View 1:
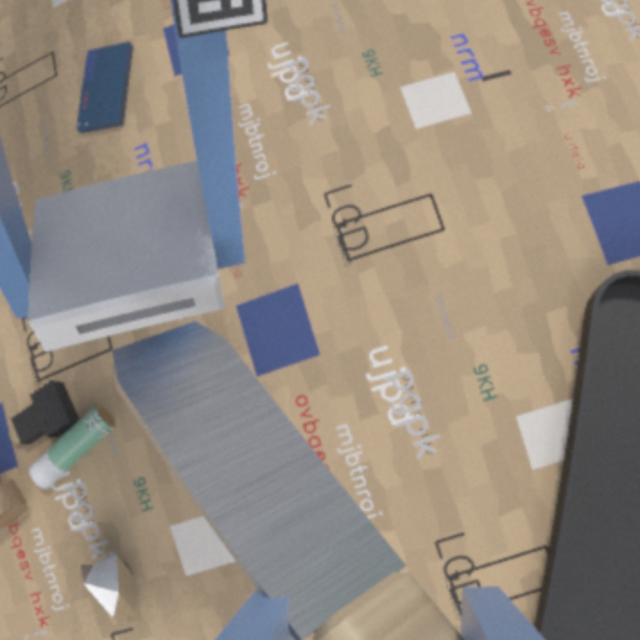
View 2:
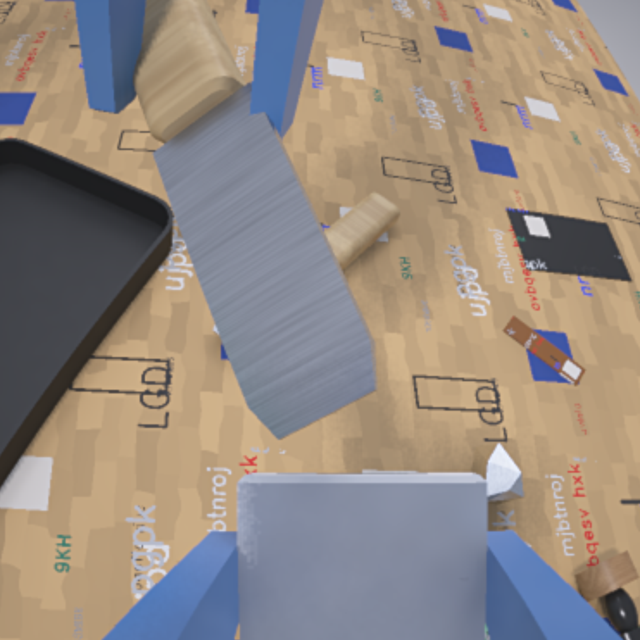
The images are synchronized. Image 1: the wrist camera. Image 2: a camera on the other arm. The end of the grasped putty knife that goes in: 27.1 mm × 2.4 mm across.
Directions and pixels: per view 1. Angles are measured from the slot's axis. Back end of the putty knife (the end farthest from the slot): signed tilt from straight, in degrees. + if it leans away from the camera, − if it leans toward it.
3°

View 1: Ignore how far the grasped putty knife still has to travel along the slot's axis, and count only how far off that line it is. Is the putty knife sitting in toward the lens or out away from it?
in

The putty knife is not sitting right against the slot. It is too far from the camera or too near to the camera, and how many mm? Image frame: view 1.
Too near to the camera, by 5 mm.

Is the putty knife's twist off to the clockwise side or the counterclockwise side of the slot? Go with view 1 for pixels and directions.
clockwise

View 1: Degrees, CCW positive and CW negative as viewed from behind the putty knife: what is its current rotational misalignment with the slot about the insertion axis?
-22°

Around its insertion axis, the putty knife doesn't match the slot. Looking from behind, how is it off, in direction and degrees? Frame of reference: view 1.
Clockwise by 22°

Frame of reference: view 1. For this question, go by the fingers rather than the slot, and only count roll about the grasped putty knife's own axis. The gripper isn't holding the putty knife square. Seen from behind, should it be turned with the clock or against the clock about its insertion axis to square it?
It should be turned against the clock.

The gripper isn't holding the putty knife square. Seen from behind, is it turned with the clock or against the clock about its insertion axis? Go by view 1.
It's turned with the clock.

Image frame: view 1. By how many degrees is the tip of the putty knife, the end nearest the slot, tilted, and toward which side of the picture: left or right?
24° to the left

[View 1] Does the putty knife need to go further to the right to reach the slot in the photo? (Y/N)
N

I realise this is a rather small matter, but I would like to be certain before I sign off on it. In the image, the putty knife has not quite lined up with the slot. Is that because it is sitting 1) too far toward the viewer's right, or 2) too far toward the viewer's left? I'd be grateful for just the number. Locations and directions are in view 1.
1
